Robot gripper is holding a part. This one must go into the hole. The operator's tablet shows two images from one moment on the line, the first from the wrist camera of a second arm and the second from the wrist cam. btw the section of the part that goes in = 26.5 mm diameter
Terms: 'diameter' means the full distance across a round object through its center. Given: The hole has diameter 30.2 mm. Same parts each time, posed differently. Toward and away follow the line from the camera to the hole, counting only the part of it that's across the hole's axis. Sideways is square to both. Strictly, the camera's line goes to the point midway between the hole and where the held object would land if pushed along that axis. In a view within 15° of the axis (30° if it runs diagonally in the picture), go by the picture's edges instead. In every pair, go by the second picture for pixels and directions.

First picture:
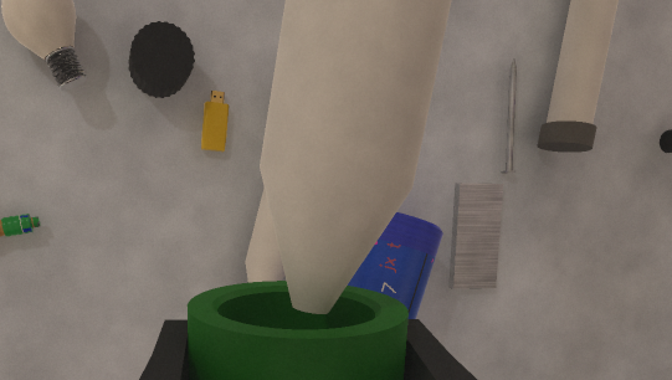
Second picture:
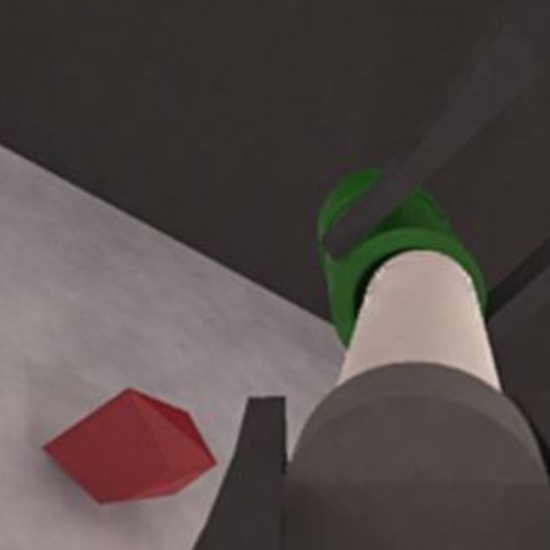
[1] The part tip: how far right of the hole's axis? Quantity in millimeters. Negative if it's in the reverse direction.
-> 5
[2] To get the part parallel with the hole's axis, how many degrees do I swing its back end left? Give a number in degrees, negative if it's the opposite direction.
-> -6
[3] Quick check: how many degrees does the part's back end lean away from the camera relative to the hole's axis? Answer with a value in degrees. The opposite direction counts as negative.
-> -7
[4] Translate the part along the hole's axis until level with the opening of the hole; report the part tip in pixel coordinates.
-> (420, 284)
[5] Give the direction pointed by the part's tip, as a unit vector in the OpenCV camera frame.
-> [0.12, -0.28, 0.95]

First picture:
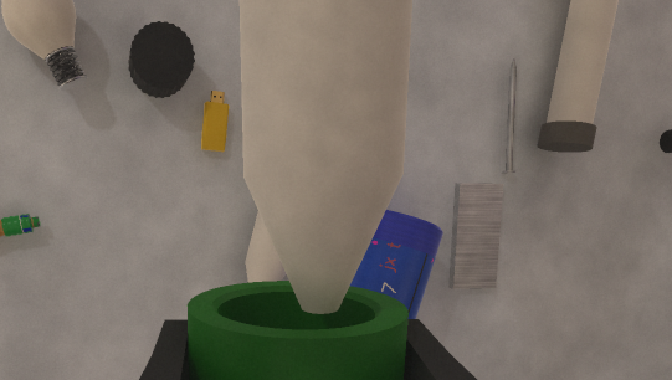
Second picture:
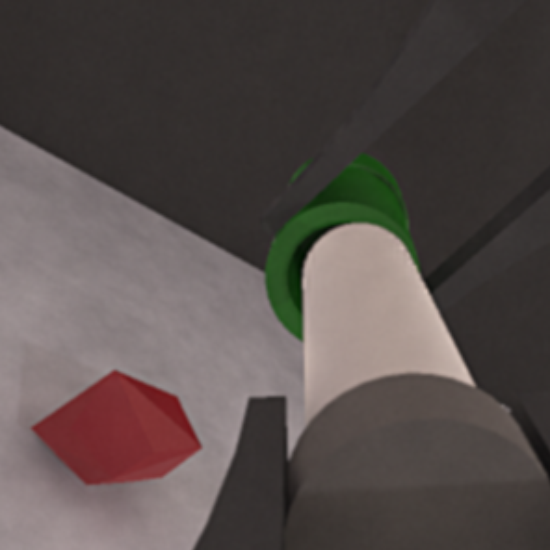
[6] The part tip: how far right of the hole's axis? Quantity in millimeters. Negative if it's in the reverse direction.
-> 3
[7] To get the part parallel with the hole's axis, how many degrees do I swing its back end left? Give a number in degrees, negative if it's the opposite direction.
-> 3
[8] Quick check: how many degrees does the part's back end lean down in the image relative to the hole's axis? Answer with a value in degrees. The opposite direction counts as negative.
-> 0
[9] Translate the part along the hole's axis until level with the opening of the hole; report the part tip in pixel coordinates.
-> (352, 253)
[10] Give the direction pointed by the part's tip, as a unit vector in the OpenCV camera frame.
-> [-0.02, -0.35, 0.94]
